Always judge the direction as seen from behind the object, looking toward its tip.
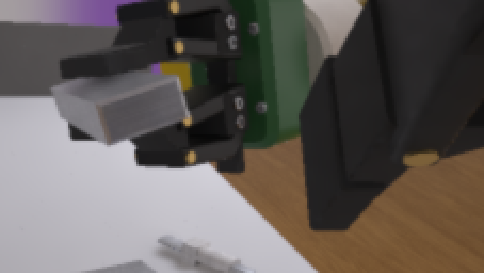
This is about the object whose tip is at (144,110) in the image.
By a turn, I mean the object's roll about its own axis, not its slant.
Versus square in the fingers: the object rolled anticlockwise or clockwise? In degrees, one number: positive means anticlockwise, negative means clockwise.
-10
